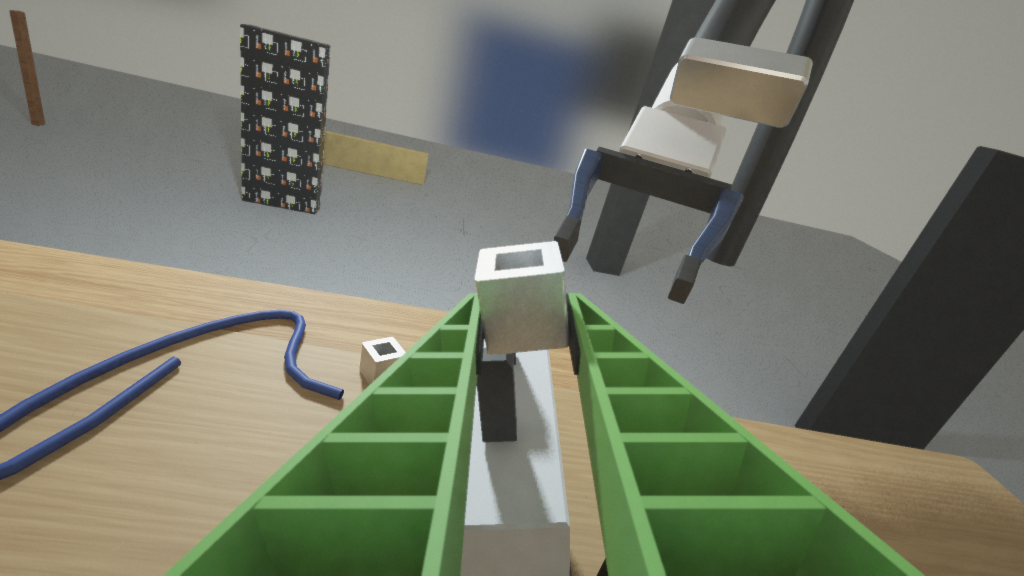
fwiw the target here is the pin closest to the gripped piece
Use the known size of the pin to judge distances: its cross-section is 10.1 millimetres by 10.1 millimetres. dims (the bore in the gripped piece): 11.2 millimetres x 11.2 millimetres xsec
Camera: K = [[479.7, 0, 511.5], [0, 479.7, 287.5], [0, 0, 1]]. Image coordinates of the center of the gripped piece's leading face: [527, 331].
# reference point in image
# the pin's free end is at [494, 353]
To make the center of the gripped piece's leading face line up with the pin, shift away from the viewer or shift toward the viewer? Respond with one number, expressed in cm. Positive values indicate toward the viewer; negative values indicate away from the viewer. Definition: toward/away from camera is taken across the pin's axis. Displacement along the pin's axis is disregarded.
-0.82
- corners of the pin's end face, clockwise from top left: [482, 347], [506, 346], [505, 360], [481, 361]
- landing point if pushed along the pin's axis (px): [528, 369]
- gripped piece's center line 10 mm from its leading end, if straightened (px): [525, 295]
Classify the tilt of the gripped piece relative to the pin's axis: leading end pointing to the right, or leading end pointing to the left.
right
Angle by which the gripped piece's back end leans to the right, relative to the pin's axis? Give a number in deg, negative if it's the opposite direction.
-4
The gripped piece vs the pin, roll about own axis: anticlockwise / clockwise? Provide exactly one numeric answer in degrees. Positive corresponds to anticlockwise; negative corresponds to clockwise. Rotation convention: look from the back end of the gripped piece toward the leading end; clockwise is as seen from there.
0
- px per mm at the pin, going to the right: 3.6
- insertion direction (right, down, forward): [0.05, 0.89, 0.45]
